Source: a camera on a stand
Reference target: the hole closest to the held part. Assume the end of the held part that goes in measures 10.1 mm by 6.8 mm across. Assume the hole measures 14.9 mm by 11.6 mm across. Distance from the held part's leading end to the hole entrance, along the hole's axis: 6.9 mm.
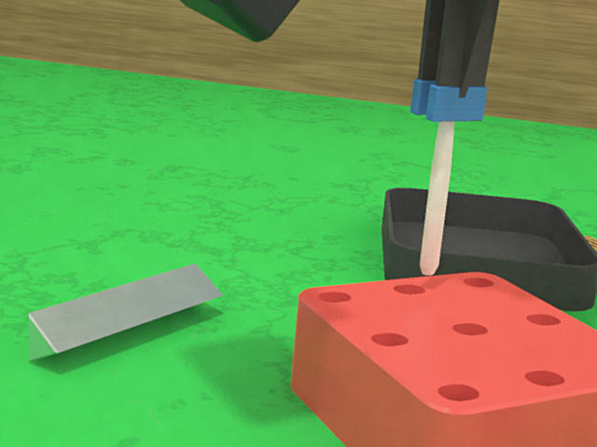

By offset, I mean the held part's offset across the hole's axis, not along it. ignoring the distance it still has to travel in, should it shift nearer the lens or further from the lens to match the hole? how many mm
nearer the lens, 5.0 mm

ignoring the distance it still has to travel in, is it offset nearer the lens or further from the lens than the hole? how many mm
further from the lens, 5.0 mm

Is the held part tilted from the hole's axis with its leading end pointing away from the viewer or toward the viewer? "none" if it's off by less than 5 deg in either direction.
none

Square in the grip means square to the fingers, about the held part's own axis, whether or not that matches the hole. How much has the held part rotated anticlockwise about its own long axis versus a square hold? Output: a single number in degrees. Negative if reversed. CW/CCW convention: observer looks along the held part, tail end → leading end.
+29

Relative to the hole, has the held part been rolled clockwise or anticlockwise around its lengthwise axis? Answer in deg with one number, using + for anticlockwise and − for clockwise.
+28

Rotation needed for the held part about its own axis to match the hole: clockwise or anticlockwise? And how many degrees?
clockwise, 28 deg

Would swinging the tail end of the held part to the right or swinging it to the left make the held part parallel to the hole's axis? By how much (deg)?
0 deg

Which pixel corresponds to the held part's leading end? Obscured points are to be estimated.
(428, 273)

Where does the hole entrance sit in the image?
(409, 289)

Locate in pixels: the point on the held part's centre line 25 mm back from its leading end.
(434, 219)

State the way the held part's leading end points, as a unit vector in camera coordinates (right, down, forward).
[-0.08, 0.96, 0.25]

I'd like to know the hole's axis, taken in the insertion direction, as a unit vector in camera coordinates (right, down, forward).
[-0.08, 0.95, 0.29]

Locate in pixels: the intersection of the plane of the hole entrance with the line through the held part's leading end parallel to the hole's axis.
(426, 287)
